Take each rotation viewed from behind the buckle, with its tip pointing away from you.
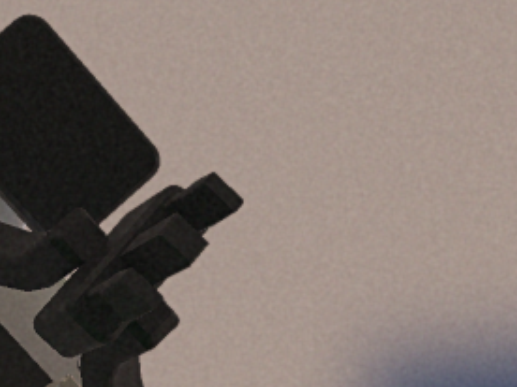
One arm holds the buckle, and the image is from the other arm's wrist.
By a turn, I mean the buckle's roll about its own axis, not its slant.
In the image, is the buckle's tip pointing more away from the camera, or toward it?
Toward
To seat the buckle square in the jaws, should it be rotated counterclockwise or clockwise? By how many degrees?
Counterclockwise, 6.5°
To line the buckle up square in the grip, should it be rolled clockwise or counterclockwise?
Counterclockwise
